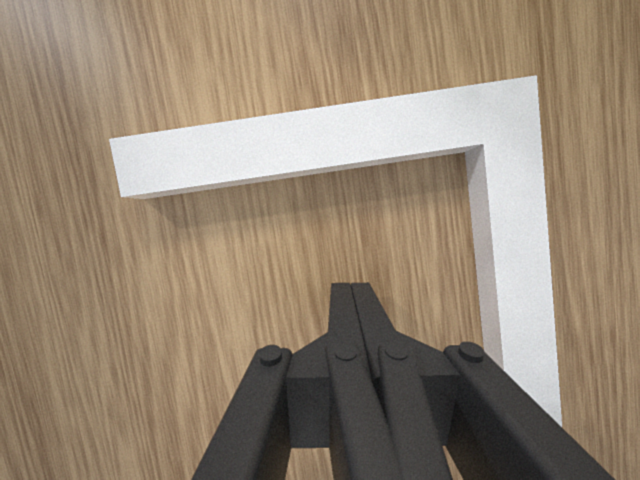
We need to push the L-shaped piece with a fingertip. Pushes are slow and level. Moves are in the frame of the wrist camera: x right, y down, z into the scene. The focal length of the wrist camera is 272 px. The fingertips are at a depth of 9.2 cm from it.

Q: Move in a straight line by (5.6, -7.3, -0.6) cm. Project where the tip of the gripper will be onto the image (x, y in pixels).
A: (528, 81)

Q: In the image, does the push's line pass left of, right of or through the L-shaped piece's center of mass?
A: Through it

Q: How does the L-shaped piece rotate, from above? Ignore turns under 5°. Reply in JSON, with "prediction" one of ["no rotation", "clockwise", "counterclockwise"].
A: {"prediction": "no rotation"}
